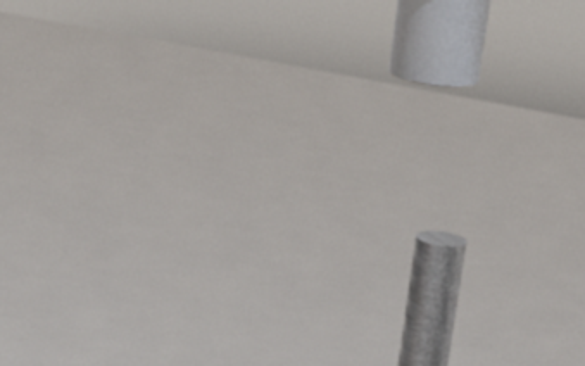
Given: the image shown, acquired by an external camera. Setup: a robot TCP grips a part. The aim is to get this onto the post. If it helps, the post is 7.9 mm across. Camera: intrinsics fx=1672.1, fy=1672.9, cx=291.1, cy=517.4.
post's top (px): (441, 238)
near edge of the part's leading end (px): (431, 86)
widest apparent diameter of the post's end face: 51 px
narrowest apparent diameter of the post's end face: 14 px
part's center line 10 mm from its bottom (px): (443, 8)
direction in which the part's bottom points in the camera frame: [-0.10, 0.89, 0.44]
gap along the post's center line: 23.6 mm
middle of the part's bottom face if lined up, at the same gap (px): (464, 83)
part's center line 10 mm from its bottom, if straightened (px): (443, 8)
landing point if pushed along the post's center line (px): (412, 231)

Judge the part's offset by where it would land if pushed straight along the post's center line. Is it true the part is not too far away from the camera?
No
